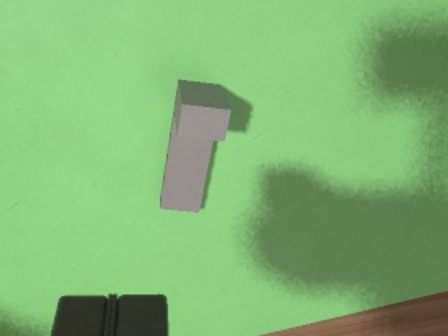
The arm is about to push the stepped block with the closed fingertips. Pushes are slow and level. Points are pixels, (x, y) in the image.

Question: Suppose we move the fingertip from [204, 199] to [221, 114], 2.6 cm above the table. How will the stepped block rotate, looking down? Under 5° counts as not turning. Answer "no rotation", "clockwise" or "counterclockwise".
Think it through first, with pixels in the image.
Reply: In the image, it goes mostly up.
The center of mass is at [193, 135]. Projected to the push's height, it's at [195, 144].
The push's line passes right of the center of mass.
Pushing up, right of the center of mass, turns it counterclockwise.
Answer: counterclockwise
